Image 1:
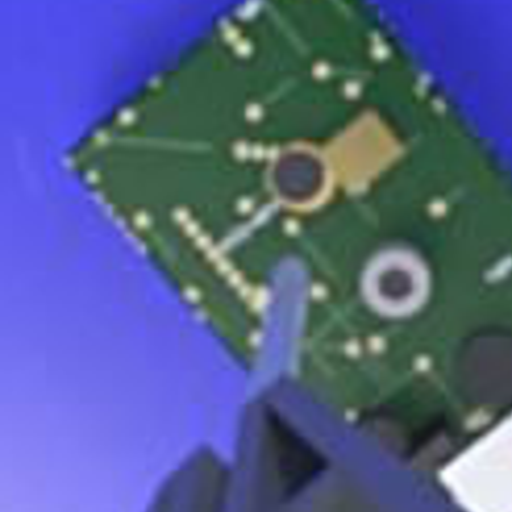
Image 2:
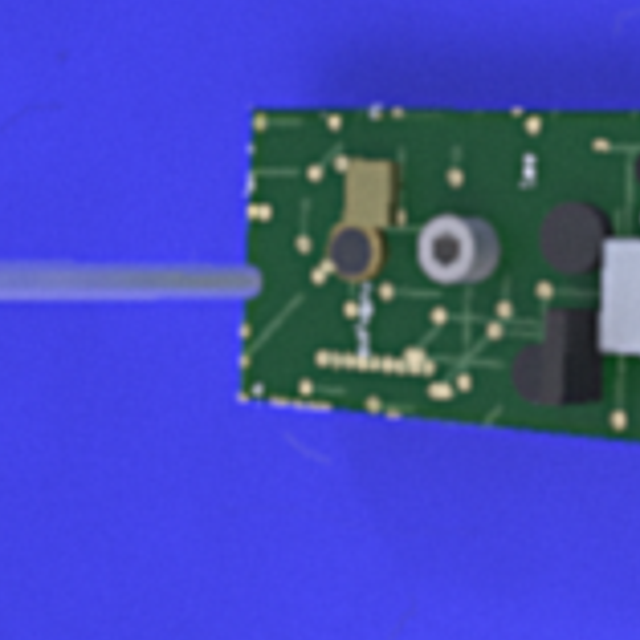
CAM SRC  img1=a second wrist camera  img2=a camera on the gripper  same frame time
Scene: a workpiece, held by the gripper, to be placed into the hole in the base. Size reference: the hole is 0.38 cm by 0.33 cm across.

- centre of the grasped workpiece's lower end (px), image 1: x=292, y=273
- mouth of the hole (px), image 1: x=395, y=284
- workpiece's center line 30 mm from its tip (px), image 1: x=277, y=354
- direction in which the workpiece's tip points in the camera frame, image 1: [0.09, -0.14, 0.99]
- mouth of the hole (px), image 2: x=445, y=249
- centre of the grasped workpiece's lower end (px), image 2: x=250, y=281
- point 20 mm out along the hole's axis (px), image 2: x=331, y=246
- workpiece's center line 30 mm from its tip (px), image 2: x=38, y=280
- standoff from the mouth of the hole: 19.4 mm
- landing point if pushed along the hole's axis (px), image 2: x=363, y=282
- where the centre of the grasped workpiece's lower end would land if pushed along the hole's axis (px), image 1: x=299, y=232
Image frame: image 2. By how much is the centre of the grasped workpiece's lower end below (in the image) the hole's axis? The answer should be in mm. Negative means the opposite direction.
3.5
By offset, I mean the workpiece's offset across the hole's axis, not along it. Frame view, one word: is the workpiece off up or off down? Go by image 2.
down
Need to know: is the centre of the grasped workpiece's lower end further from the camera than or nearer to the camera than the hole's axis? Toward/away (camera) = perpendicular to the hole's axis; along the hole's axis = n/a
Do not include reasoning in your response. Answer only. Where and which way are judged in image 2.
further
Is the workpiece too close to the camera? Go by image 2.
No.
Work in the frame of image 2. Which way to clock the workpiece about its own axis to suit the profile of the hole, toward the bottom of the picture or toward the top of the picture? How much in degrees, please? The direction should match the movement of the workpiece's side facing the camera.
Unclear from this view: probably between 16 degrees up and 13 degrees down. I'd look again from closer, or from another side.
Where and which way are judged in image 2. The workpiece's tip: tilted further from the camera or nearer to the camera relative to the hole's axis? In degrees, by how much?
0 degrees
